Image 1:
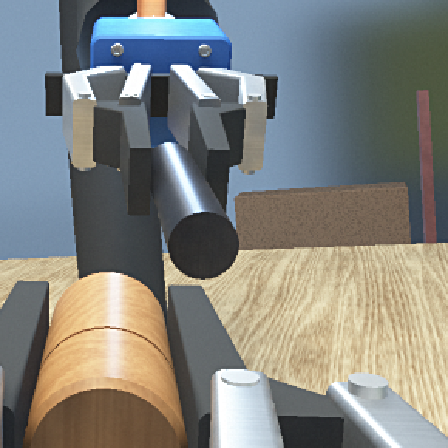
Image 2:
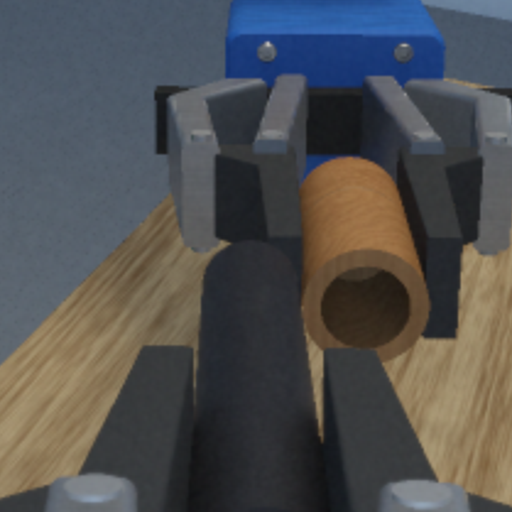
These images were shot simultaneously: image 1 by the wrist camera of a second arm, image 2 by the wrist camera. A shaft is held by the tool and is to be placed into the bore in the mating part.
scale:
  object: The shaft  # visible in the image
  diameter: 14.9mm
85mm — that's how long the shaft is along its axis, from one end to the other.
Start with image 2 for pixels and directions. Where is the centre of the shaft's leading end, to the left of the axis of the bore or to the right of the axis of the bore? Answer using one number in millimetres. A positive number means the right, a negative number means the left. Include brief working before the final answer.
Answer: Tip at (249, 286), bore at (365, 308)
Gap along the axis ≈ 19.6 mm
Pushed straight in, it lands at (251, 241)
Its miss has a component of 108.7 px to the left
Scale that way ≈ 5.87 px/mm
Offset = 108.7 / 5.87 = 18.5 mm
So: -18.5

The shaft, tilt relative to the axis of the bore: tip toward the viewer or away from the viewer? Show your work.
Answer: If it were straight, the shaft would be seen about 23° from end-on
It's seen about 19° from end-on
Its rear end leans 23 - 19 = 4° toward the viewer, so its tip points away from the viewer
So: Away

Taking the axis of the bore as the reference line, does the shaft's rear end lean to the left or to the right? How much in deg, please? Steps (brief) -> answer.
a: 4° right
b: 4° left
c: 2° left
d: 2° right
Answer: Tip at (249, 286)
50 mm back along its center line: (255, 422)
If it were straight, that would be at (245, 446)
The difference has a component of 12.0 px to the right
At about 8.32 px/mm, that's 12.0 / 8.32 = 1.4 mm
Its rear end leans asin(1.4 / 50) = 2° that way, so its tip points to the left
So: d

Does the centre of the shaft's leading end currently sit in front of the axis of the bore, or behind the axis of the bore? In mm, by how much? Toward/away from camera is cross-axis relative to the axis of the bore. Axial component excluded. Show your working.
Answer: Image 2: tip at (249, 286), bore at (365, 308)
Image 1: tip at (203, 245), bore at (107, 327)
Let g be the gap along the axis, d the offset away from image 2's camera, and s the offset to the right in image 2
s ≈ -18.5 mm
In image 2 it looks -6.3 mm out along the axis: 0.41 g + 0.91 d + 0.09 s = -6.3
In image 1 it looks 17.6 mm out along the axis: 0.32 g - 0.94 d + 0.09 s = 17.6
Solving: g = 19.5 mm, d = -13.9 mm
So: In front, 13.9 mm
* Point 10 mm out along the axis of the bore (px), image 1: (108, 311)
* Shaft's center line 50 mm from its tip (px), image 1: (180, 191)
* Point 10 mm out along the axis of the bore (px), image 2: (370, 332)
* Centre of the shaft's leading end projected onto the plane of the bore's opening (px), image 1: (214, 269)

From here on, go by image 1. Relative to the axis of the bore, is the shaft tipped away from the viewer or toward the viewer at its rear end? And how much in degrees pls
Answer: Toward, 4°

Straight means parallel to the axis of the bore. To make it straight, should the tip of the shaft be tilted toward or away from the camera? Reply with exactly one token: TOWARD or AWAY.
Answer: TOWARD
